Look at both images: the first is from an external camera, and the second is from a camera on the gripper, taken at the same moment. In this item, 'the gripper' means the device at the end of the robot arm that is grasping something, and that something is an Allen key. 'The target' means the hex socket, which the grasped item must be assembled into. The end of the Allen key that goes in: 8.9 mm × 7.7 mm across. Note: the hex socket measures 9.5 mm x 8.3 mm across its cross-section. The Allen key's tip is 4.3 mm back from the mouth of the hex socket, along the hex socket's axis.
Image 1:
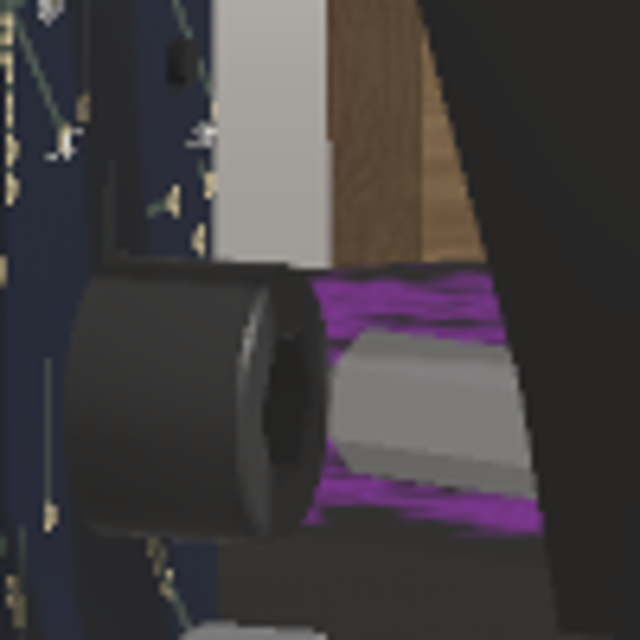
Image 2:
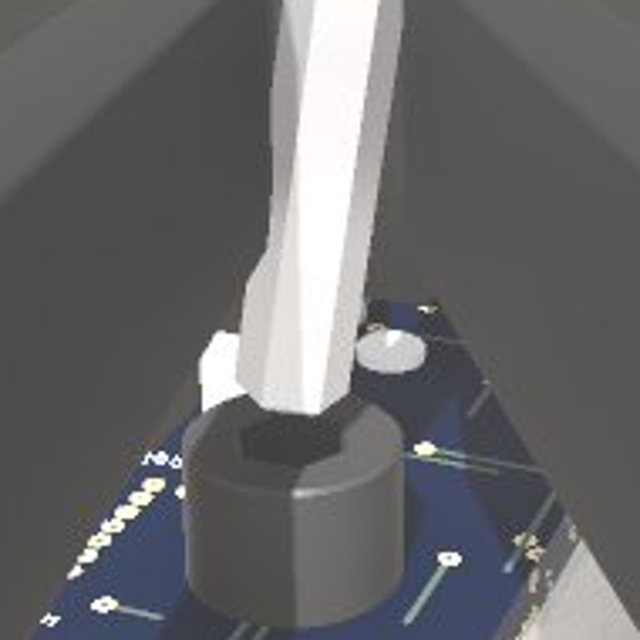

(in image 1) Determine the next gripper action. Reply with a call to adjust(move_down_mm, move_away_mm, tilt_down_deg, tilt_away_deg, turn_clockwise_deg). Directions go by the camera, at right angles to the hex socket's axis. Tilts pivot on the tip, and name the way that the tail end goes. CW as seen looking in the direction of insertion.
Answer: adjust(0.7, 0.4, -4, 7, 23)
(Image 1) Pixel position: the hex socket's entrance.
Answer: (288, 405)
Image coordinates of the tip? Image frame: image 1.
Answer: (351, 399)
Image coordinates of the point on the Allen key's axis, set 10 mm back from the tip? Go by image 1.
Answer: (497, 419)
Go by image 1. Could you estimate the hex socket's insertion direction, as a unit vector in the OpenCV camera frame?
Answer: [-0.92, 0.00, 0.38]
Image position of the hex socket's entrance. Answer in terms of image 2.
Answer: (292, 436)
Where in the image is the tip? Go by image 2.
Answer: (290, 392)
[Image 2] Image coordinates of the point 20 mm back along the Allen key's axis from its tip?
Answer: (323, 155)
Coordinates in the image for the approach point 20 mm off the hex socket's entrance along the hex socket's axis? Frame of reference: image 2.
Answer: (288, 200)
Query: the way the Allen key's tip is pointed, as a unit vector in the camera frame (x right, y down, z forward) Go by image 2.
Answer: [-0.13, 0.94, 0.32]
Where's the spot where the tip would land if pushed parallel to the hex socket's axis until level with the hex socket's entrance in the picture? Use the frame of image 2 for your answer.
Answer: (291, 440)
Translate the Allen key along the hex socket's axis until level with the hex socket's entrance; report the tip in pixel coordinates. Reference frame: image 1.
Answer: (286, 394)
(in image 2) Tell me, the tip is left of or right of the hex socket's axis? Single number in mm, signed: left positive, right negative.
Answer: 0.1
